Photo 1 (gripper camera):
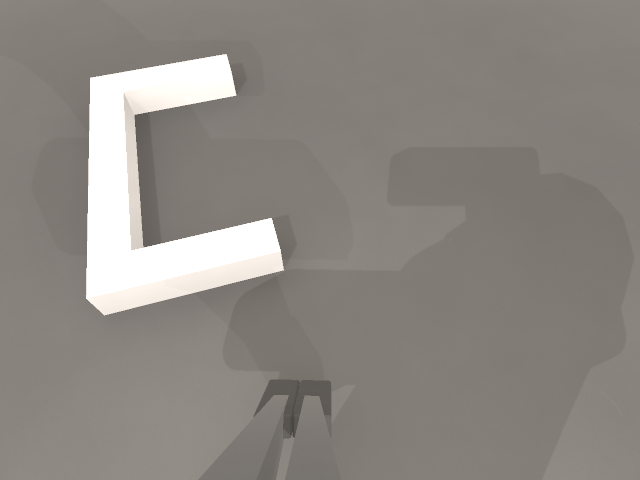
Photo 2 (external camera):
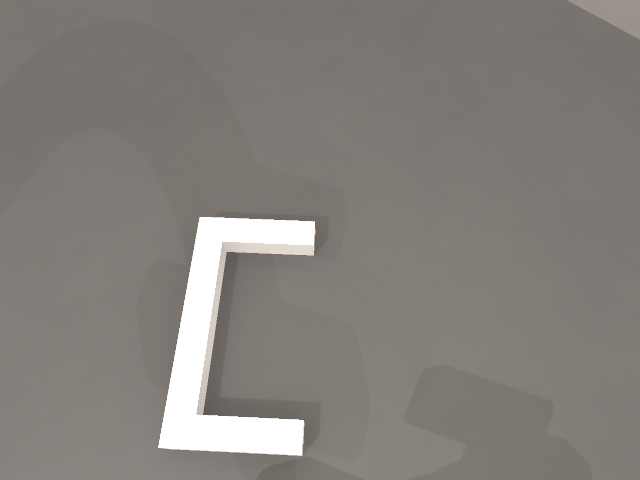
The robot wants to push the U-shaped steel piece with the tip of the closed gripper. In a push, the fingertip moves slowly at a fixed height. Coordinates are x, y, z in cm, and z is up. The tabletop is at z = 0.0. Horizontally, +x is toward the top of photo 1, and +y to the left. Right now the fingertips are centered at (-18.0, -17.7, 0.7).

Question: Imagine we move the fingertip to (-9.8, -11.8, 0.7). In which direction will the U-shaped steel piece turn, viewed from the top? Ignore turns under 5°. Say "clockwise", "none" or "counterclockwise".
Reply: none

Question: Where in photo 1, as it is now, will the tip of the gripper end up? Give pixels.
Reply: (178, 210)

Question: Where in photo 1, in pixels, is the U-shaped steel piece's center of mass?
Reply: (151, 167)

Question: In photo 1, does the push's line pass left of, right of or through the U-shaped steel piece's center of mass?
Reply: Through it

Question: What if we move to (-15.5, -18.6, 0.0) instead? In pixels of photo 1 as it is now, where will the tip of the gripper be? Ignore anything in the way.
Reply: (325, 331)

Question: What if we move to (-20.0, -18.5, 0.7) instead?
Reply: (322, 452)

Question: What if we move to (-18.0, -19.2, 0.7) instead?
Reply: (343, 389)
